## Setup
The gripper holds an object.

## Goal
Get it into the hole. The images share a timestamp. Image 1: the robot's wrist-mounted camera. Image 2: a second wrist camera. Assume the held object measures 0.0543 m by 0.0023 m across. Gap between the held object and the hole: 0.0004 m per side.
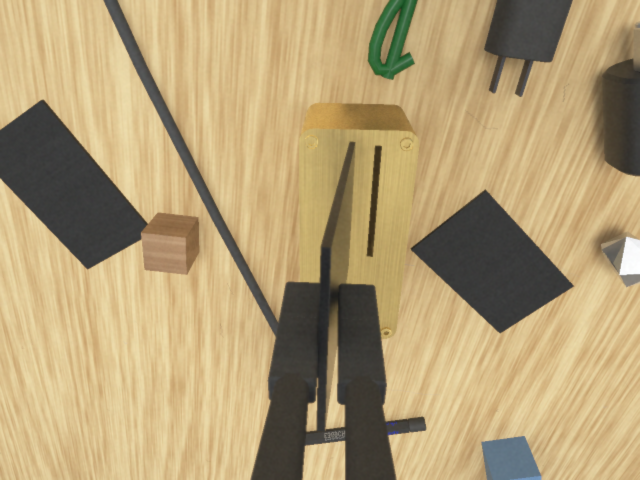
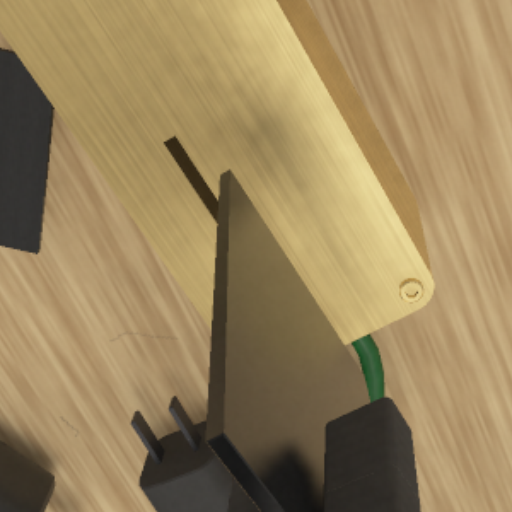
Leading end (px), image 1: [349, 207]
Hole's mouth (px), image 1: [373, 204]
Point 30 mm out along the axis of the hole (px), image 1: [378, 236]
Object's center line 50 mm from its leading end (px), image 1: [338, 266]
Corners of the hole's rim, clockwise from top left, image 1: [374, 145], [382, 145], [372, 256], [366, 256]
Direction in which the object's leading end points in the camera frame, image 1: [0.13, -0.44, 0.89]
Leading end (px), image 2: [296, 280]
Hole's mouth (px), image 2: [238, 244]
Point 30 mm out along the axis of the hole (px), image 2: [223, 304]
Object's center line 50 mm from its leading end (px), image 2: [314, 414]
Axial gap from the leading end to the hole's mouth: 18.5 mm
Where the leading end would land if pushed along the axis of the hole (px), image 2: [300, 245]
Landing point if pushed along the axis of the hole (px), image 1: [348, 189]
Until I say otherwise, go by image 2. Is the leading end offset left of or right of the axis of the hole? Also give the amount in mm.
Right, 13.5 mm
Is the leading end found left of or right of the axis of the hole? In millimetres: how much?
Right, 13.5 mm
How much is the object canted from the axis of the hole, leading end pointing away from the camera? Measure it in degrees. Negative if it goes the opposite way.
1
